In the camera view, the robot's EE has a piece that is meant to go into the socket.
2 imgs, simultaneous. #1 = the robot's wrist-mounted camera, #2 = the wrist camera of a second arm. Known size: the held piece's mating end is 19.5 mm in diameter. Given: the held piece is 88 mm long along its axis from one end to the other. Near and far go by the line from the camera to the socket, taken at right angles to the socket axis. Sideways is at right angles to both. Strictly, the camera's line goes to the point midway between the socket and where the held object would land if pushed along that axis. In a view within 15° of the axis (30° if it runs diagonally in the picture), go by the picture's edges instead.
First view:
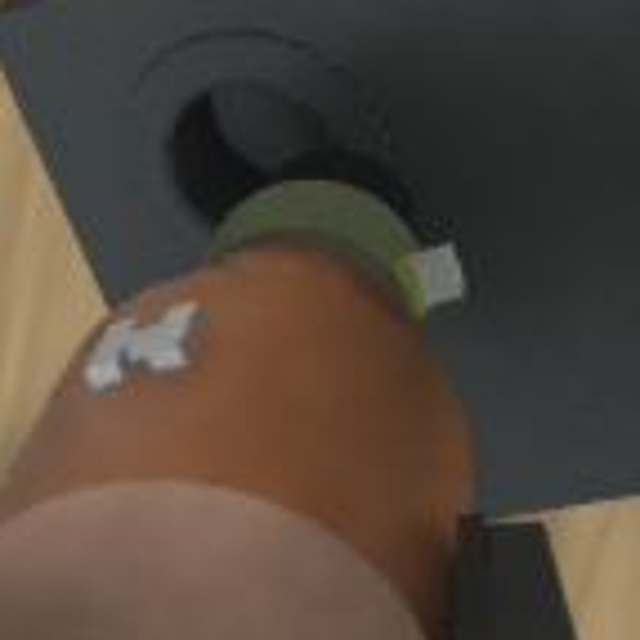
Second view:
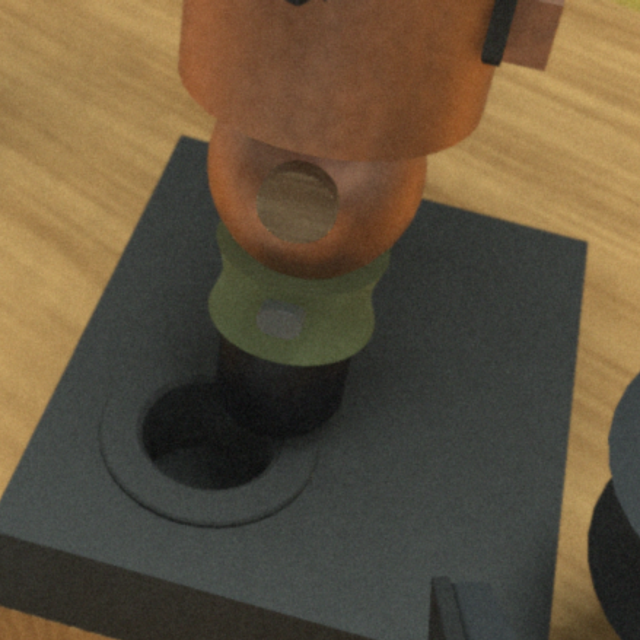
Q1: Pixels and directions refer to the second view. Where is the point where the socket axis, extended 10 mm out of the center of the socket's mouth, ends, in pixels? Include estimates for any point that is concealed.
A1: (217, 387)

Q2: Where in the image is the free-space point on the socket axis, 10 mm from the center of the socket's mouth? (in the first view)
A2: (227, 206)

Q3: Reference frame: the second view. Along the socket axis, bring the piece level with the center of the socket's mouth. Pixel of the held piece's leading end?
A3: (275, 404)

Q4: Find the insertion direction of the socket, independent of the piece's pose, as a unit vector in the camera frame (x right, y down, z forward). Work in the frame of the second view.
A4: [-0.14, 0.65, 0.74]

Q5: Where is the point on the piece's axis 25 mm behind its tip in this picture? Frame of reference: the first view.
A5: (307, 315)

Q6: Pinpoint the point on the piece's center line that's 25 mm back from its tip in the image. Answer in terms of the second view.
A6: (299, 267)

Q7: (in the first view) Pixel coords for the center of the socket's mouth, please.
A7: (252, 167)

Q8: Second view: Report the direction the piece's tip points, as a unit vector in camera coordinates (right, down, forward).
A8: [-0.13, 0.75, 0.65]

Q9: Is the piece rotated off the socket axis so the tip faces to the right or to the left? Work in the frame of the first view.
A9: Left

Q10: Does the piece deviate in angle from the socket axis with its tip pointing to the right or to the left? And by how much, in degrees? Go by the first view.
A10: 4° left

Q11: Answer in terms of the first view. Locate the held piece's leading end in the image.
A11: (338, 218)

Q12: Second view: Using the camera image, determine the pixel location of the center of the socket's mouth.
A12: (210, 430)

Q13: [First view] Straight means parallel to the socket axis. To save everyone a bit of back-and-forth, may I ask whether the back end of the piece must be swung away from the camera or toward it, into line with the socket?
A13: Away

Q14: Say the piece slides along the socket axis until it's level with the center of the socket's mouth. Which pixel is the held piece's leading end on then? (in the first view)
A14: (340, 213)

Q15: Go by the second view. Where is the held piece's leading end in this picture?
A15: (276, 399)

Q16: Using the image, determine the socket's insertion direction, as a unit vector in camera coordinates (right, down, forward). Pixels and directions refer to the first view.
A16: [0.17, -0.44, 0.88]

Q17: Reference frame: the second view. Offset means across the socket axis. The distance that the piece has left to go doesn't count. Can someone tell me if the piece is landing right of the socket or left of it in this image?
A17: It's landing right of it.

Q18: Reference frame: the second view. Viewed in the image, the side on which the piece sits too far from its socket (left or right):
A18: Right
